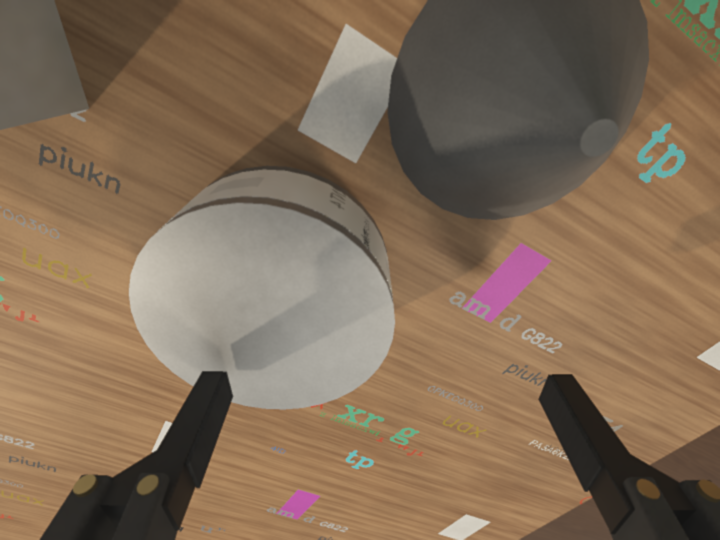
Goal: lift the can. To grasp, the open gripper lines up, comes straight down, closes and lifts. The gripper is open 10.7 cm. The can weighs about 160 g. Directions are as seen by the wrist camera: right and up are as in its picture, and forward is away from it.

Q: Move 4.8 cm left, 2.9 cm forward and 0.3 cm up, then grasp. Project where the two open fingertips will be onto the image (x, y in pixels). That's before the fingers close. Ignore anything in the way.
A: [141, 355] and [394, 358]

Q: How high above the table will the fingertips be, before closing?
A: 1.5 cm

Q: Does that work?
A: No.
